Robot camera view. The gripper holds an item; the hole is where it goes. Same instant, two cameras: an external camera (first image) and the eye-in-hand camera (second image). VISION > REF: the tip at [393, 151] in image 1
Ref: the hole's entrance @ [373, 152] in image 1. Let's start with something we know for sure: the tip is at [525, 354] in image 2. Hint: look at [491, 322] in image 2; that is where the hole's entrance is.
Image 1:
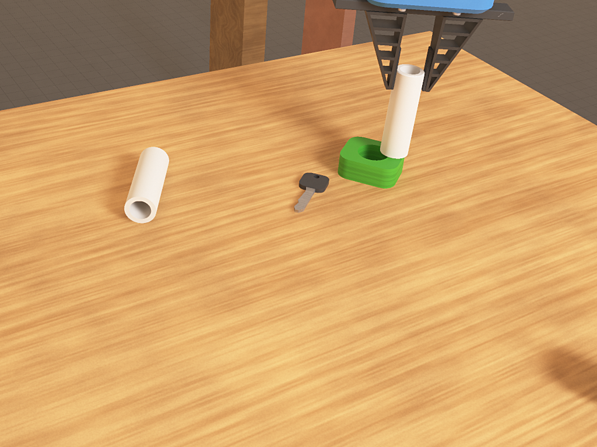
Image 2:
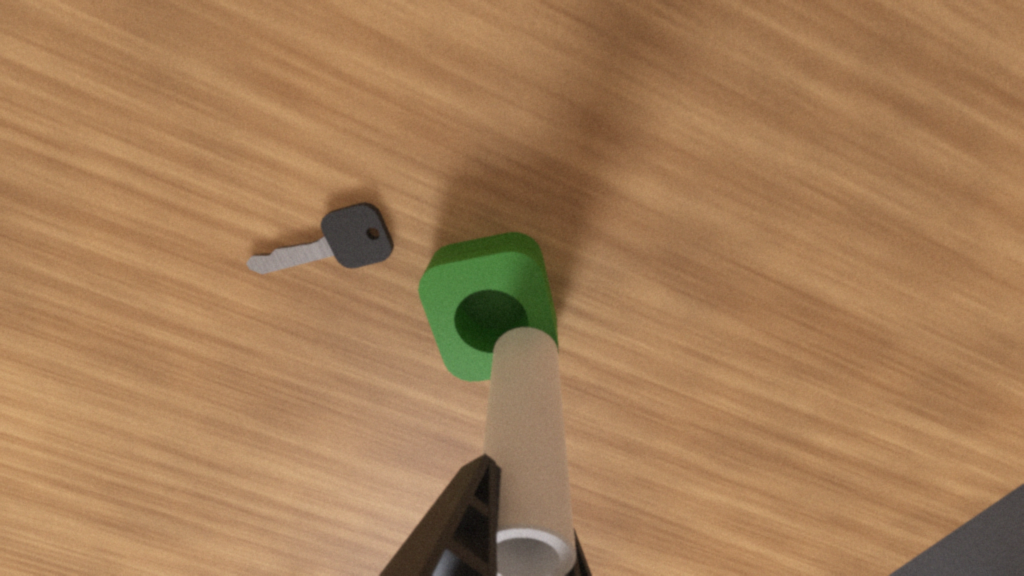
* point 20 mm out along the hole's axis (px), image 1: [377, 126]
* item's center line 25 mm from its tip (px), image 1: [400, 118]
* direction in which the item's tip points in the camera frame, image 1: [-0.11, 0.82, 0.56]
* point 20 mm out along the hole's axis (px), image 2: [483, 365]
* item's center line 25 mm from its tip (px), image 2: [524, 415]
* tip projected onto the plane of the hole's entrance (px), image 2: [525, 353]
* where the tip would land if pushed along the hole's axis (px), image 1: [393, 151]
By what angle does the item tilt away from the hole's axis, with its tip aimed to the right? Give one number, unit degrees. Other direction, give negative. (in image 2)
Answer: -1
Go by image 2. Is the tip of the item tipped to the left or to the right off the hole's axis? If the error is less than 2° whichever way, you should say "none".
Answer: none
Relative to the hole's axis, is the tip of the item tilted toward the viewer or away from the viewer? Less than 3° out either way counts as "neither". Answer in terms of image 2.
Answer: neither
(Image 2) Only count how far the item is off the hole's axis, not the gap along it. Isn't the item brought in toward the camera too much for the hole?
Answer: No
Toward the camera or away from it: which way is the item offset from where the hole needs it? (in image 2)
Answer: Away
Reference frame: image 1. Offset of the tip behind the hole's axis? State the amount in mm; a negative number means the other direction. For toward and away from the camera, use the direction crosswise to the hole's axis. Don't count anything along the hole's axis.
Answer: 5
